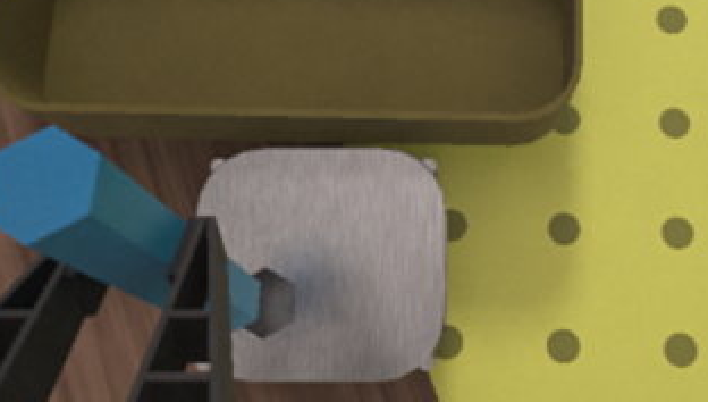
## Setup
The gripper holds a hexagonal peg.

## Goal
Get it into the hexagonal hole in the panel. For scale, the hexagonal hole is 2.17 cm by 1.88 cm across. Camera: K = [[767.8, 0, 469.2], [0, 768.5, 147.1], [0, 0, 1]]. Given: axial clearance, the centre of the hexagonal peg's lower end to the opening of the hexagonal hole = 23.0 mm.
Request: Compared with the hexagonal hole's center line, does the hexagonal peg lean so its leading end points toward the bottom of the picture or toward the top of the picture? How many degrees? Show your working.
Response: Leading end at (227, 301)
50 mm back along its center line: (157, 257)
If it were straight, that would be at (154, 294)
The difference has a component of 37.6 px toward the top of the picture
At about 4.82 px/mm, that's 37.6 / 4.82 = 7.8 mm
Its rear end leans asin(7.8 / 50) = 9° that way, so its leading end points toward the bottom of the picture
Answer: down, 9°

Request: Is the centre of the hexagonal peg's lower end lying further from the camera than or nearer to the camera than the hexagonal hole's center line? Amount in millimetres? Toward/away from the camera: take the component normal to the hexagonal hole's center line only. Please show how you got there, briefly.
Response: Leading end at (227, 301), hexagonal hole at (262, 302)
Gap along the axis ≈ 23.0 mm
Pushed straight in, it lands at (250, 303)
Its miss has a component of 11.9 px further from the camera
Scale that way ≈ 3.27 px/mm
Offset = 11.9 / 3.27 = 3.6 mm
Answer: further, 3.6 mm

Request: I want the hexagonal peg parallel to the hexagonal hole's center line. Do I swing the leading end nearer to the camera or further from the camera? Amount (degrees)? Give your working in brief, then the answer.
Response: Leading end at (227, 301)
50 mm back along its center line: (157, 257)
If it were straight, that would be at (154, 294)
The difference has a component of 4.8 px further from the camera
At about 4.67 px/mm, that's 4.8 / 4.67 = 1.0 mm
Its rear end leans asin(1.0 / 50) = 1° that way, so its leading end points nearer to the camera
Answer: further, 1°
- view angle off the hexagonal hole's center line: 15°
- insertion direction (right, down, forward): [0.00, 0.22, 0.98]
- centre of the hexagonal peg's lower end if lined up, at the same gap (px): (240, 300)
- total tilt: 9°
